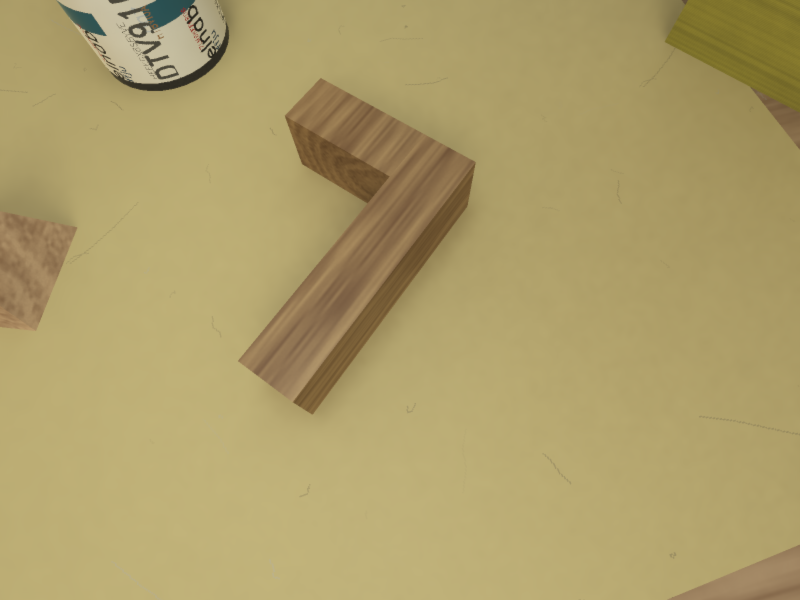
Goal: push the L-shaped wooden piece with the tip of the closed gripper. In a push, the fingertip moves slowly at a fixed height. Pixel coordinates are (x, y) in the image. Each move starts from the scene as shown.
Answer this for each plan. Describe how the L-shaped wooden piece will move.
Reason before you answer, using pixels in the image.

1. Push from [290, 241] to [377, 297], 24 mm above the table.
Center of mass: [365, 230]
Looking along the push, its line passes 23 mm right of the center of mass.
Pushing on the right turns it counterclockwise.
Answer: It slides, and turns counterclockwise by about 30° (seen from above).

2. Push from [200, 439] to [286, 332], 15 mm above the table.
Center of mass: [365, 230]
Looking along the push, its line passes 1 mm right of the center of mass.
That leaves almost no lever to turn it.
Answer: It slides along with almost no turn.
